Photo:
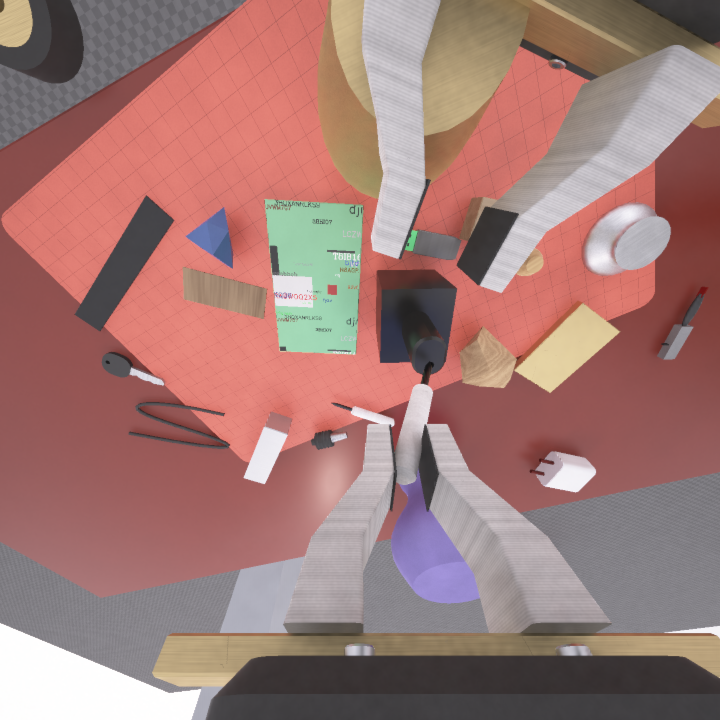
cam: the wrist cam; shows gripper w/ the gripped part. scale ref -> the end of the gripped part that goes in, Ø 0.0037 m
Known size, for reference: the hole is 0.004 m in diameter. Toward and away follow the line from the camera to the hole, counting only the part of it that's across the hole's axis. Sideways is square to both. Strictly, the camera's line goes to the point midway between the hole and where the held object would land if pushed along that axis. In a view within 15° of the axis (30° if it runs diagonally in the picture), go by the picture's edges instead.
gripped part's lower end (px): (429, 361)
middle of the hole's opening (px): (430, 365)
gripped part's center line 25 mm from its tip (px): (422, 391)
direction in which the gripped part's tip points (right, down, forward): [0.33, -0.56, 0.76]
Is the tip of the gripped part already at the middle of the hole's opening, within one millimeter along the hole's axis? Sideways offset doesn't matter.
yes
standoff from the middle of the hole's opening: 0.7 mm
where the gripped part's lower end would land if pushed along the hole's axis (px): (429, 360)
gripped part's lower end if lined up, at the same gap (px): (430, 365)
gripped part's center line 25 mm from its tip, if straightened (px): (441, 388)
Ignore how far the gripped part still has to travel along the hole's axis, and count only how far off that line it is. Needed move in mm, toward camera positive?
-2.8 mm
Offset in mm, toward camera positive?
2.8 mm
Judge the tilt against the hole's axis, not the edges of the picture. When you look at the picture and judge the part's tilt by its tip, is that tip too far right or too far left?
The tip is too far right.
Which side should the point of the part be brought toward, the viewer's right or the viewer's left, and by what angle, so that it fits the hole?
The viewer's left, 20°
